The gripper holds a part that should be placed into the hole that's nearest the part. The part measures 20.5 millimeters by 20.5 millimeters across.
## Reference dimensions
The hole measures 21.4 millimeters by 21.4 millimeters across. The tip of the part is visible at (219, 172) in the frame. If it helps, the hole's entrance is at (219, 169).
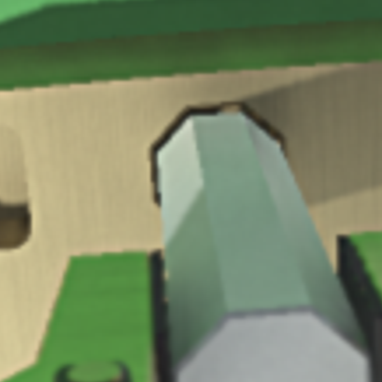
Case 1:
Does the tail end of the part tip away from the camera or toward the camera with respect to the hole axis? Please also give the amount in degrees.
0 deg
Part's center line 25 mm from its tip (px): (230, 218)
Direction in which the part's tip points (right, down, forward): [-0.01, -0.36, 0.93]
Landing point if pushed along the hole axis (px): (219, 170)
